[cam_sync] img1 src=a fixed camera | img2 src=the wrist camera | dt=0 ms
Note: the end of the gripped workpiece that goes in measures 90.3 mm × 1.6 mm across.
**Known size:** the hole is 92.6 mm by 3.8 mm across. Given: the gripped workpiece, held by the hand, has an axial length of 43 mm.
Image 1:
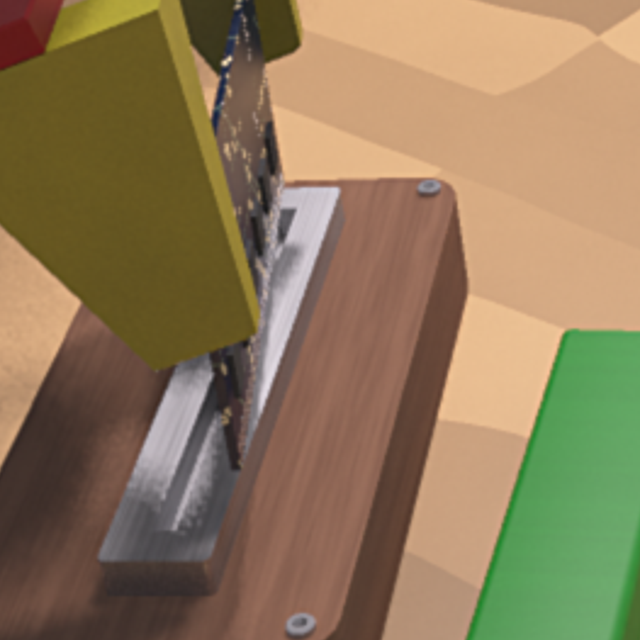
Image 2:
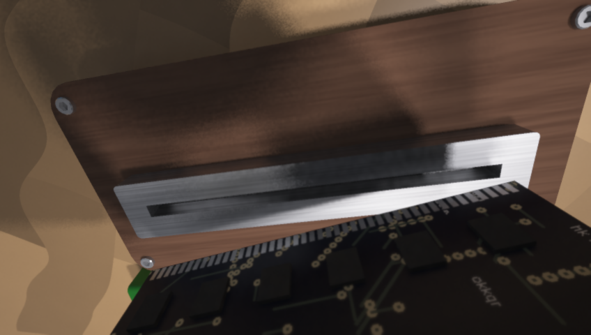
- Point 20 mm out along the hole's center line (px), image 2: (312, 245)
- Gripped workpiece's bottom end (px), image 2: (317, 231)
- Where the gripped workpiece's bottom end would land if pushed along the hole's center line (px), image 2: (316, 212)
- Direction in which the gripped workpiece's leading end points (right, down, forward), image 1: [0.10, 0.90, 0.43]
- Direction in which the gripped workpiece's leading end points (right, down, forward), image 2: [0.01, -0.42, 0.91]
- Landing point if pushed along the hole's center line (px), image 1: (268, 351)
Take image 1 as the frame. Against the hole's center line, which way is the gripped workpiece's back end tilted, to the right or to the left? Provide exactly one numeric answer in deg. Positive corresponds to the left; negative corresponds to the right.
-0.7
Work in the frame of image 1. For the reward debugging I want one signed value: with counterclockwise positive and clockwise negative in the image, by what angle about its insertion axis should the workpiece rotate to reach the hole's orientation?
-8.3°
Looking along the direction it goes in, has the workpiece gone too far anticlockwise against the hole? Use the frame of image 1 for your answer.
Yes
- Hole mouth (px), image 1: (231, 353)
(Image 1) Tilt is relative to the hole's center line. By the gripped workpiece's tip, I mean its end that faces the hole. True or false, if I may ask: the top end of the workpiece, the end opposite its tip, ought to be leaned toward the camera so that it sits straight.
True
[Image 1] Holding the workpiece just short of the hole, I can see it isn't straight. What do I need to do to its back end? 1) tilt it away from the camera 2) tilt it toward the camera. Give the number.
2
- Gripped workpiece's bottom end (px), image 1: (260, 313)
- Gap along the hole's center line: 8 mm
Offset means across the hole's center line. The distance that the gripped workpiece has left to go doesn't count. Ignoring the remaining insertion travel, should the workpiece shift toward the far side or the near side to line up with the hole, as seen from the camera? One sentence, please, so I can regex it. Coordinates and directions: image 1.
It should shift toward the far side.
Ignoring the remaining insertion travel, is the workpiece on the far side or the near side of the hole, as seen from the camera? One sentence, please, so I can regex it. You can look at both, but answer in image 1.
It is on the near side.
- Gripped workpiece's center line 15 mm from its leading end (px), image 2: (322, 281)
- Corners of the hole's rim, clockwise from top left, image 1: (277, 208), (297, 208), (176, 530), (152, 530)
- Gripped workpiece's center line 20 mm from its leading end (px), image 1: (242, 211)
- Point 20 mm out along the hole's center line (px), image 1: (212, 256)
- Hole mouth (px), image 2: (311, 192)
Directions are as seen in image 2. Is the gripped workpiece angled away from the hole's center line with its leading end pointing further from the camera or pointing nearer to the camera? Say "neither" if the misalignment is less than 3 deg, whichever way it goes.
neither
